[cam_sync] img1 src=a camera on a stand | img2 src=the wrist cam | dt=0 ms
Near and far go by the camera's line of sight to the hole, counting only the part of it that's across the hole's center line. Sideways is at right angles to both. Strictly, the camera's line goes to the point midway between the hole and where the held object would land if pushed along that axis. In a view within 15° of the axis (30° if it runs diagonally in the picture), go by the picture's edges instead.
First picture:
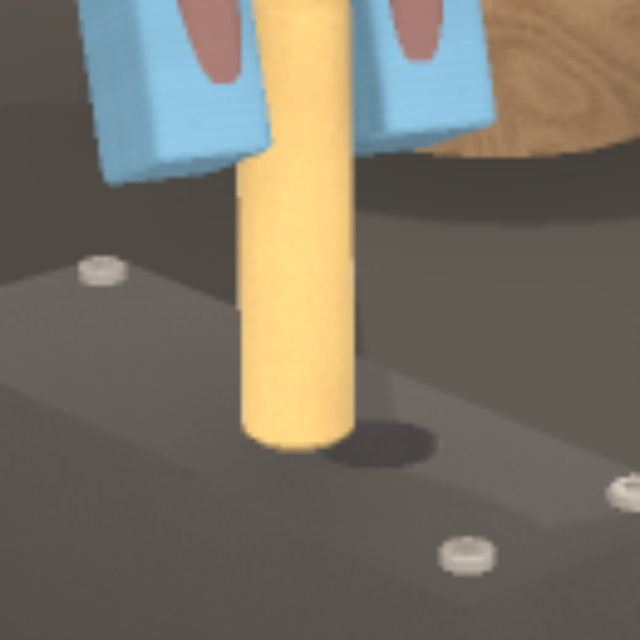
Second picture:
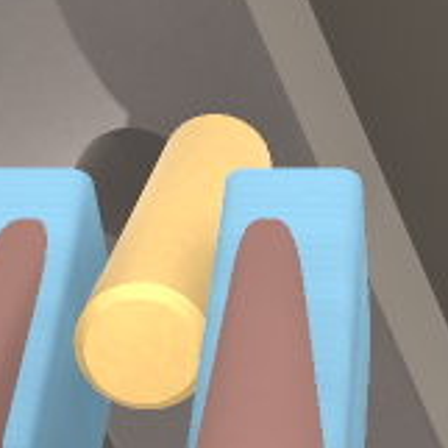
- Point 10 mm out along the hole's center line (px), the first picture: (376, 345)
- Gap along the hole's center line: 3.9 mm
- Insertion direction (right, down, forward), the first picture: [-0.01, 0.91, 0.40]
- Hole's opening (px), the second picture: (133, 185)
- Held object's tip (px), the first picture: (298, 433)
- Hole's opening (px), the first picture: (377, 444)
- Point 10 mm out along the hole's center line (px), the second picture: (114, 221)
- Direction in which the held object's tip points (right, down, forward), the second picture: [0.00, -0.33, 0.94]
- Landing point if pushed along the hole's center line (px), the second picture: (223, 149)

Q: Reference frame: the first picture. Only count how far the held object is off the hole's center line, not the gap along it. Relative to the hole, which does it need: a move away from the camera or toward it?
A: away

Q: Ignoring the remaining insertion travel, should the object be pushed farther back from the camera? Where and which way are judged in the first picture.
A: Yes.
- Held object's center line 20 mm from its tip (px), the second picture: (187, 239)
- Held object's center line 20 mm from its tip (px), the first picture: (295, 228)
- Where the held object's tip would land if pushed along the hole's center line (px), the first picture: (299, 471)
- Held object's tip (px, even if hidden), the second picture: (218, 162)

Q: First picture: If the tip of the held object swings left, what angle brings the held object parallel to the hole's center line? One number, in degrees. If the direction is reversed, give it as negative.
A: 0
